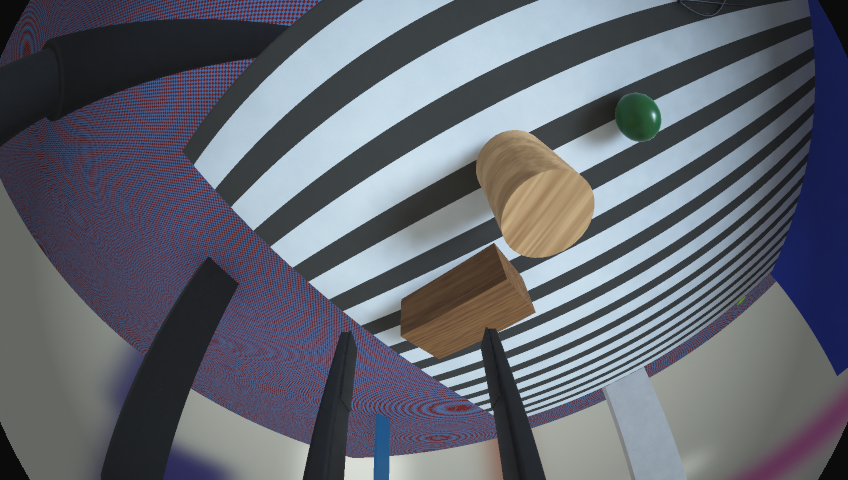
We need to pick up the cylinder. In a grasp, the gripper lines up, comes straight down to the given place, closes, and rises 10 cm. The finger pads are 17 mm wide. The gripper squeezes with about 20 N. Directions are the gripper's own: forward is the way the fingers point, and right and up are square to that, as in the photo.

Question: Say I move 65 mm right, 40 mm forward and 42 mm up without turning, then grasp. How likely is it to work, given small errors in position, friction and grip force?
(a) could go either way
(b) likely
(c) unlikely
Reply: b

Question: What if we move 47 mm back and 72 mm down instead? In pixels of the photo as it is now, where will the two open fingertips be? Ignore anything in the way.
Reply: (371, 462) and (473, 459)

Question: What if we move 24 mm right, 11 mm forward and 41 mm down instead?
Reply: (408, 361) and (507, 355)

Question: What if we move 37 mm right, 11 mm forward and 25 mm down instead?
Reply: (429, 346) and (532, 338)

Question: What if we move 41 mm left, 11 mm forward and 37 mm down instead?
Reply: (304, 355) and (402, 358)
